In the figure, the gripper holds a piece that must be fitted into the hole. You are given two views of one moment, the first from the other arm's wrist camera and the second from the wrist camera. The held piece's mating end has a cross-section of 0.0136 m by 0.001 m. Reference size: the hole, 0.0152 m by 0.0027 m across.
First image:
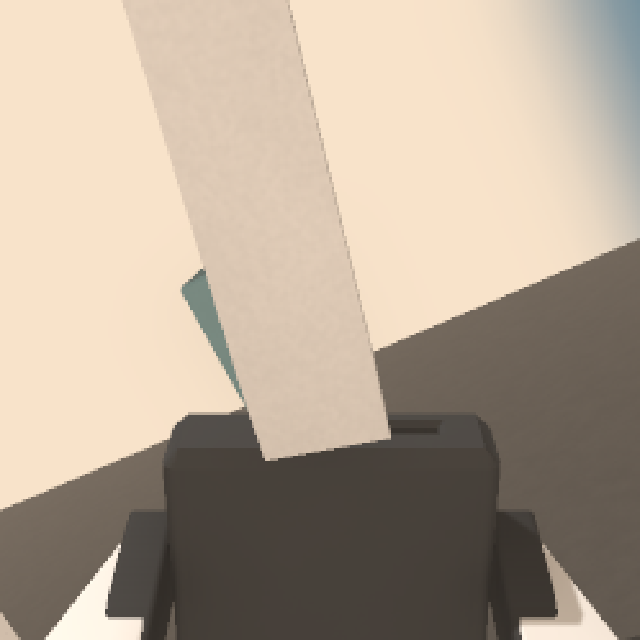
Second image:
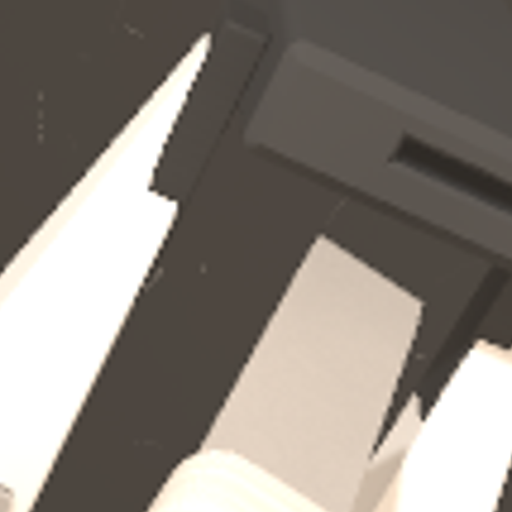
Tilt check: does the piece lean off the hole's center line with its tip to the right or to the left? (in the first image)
right

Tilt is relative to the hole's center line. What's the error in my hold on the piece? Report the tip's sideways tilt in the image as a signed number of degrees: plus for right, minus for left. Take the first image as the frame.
13.7°

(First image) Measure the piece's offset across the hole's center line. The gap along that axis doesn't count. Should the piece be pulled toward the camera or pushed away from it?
pushed

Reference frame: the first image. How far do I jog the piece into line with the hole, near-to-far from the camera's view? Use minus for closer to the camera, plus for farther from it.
+12.2 mm

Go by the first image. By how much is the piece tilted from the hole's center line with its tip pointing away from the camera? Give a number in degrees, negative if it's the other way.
+1.1

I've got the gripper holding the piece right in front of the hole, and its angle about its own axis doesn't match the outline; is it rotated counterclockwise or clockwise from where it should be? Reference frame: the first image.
It's rotated 5.2° clockwise from where it should be.

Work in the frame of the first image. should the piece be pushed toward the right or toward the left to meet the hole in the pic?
toward the right

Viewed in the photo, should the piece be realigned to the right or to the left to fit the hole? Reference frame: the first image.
Right

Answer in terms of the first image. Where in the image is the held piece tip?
(327, 448)

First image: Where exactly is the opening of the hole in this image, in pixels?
(371, 427)

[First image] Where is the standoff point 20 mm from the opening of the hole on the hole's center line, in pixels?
(374, 251)

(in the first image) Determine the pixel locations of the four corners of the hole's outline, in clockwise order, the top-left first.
(303, 422), (438, 422), (440, 432), (303, 432)

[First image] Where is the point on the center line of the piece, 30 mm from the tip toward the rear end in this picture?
(247, 155)

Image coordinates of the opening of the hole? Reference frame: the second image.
(463, 180)

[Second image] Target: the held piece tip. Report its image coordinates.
(370, 271)

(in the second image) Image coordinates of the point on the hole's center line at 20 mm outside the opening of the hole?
(488, 251)

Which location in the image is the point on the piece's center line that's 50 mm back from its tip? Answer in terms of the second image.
(295, 437)

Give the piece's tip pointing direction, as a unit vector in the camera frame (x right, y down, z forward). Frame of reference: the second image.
[0.23, -0.48, 0.85]

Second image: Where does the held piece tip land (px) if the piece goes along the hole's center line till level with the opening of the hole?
(368, 261)

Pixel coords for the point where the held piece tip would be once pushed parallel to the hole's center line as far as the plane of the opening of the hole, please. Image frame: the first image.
(327, 474)
